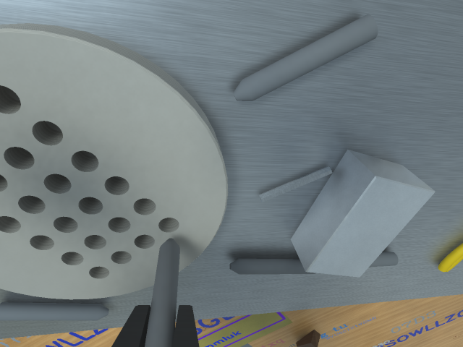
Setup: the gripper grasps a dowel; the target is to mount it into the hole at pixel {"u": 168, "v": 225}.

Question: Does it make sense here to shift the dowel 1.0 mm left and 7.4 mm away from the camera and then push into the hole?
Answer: Not yet. That move goes the wrong way. Swing the dowel's back end 4° right and 3° away from the camera, pivoting on its tip. Move the dowel 1.0 mm left and 7.4 mm towards the camera. Then push it straight in.
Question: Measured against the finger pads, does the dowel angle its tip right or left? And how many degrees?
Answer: Left, 6°
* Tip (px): [170, 240]
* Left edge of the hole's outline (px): [158, 225]
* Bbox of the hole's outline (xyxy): [158, 217, 179, 232]
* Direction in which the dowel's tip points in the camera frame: [-0.11, -0.50, 0.86]
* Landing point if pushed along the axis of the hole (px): [170, 236]
